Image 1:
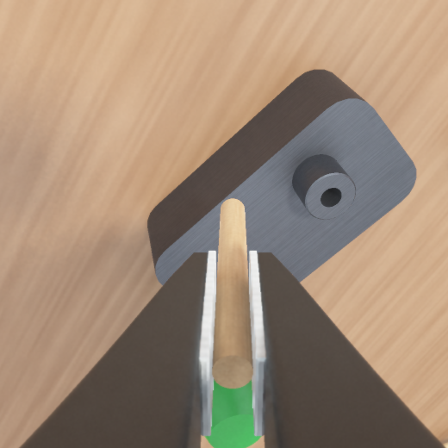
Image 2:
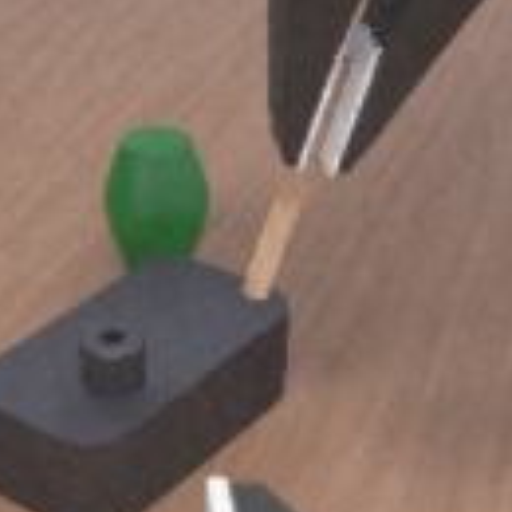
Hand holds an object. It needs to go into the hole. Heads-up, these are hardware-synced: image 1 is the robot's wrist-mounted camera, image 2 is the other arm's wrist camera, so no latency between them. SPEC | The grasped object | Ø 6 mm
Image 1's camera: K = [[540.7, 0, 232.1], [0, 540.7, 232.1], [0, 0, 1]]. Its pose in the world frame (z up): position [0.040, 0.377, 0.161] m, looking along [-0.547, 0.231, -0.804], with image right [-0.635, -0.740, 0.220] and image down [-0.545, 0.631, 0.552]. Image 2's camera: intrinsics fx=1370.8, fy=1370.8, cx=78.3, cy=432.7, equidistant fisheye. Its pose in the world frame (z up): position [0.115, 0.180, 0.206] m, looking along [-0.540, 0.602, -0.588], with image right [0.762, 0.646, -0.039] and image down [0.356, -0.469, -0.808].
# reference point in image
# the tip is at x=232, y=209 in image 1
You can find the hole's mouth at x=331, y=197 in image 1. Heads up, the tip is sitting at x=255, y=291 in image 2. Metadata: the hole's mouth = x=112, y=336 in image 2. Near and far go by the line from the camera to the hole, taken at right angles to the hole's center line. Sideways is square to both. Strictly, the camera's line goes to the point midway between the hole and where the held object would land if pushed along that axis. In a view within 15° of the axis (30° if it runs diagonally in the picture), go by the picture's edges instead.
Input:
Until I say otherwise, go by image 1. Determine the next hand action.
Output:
Swing the object's rear end 6° to the right and 15° away from the viewer, pivoting on its tip. Shift the object 2.39 cm to the right and 2.20 cm away from the viewer. Then slide it straight in.
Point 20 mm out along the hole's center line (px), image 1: x=360, y=236
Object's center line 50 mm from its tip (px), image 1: x=232, y=327
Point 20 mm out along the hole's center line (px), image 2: x=110, y=260
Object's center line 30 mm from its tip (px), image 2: x=295, y=182
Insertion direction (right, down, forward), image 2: [0.04, 0.81, 0.59]
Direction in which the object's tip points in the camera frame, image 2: [-0.20, 0.71, 0.68]
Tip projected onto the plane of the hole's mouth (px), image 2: x=253, y=339
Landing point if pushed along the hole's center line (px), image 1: x=222, y=185
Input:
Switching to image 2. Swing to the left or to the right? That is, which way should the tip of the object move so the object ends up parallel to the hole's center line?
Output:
Right
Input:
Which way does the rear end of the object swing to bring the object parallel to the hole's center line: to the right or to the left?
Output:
Left
